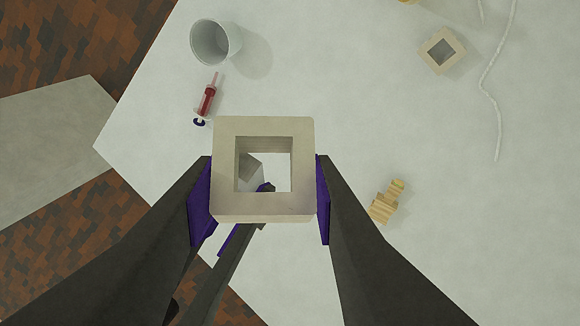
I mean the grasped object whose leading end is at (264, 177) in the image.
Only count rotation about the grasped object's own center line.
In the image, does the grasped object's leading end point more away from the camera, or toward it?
away
